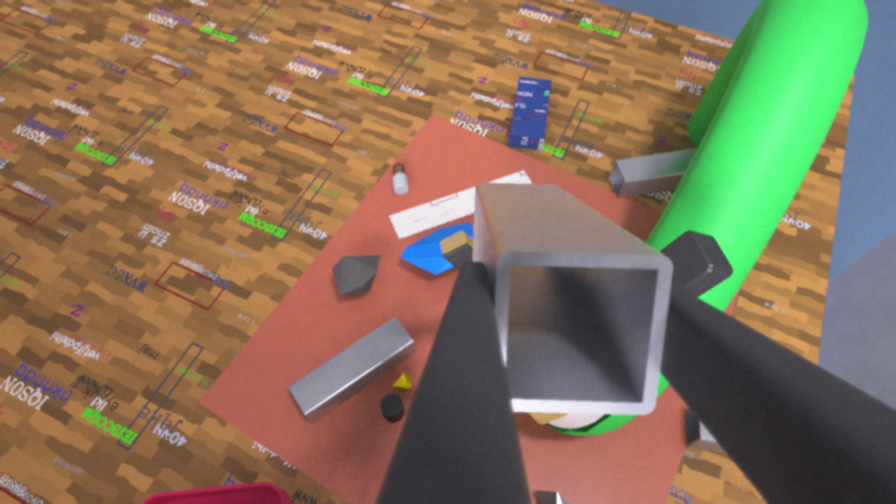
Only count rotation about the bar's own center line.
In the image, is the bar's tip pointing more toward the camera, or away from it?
Away
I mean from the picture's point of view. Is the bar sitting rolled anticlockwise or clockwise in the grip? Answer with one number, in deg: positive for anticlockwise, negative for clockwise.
0
